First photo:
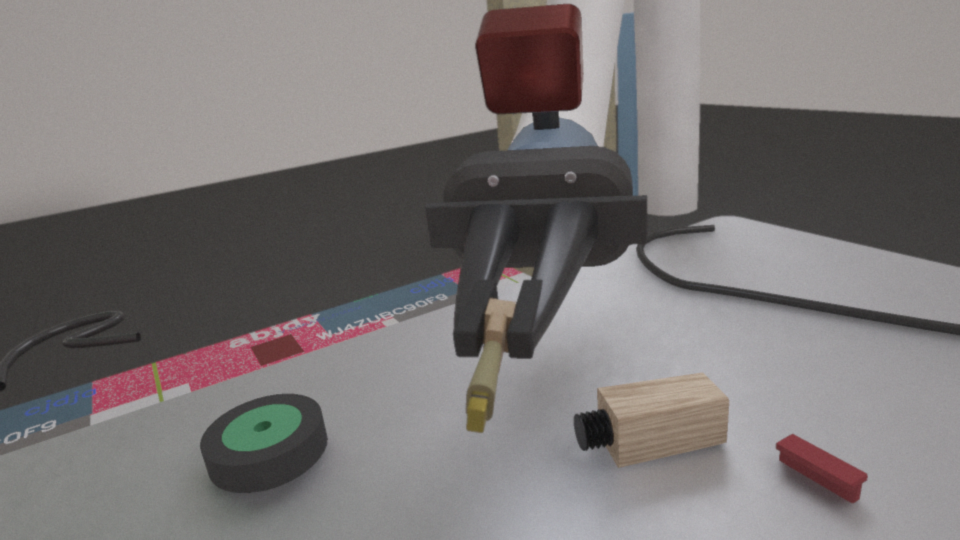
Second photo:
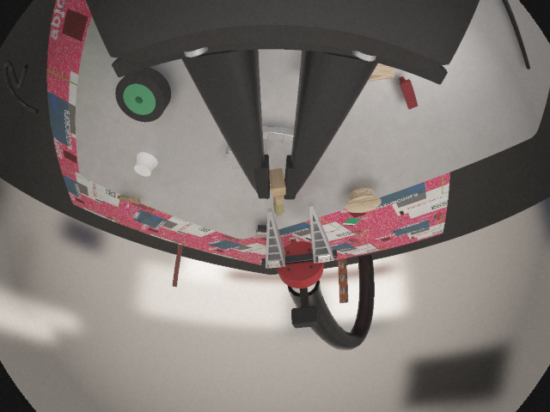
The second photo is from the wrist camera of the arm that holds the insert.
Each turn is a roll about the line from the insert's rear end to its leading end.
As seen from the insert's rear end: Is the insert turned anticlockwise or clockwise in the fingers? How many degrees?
Anticlockwise, 9°
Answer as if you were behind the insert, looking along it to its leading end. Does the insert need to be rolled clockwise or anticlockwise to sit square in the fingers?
Clockwise
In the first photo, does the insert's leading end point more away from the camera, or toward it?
Toward
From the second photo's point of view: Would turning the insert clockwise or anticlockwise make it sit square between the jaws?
Clockwise
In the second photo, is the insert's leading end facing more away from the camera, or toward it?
Away
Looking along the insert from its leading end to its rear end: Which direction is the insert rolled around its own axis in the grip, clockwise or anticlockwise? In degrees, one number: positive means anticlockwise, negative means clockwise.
-9
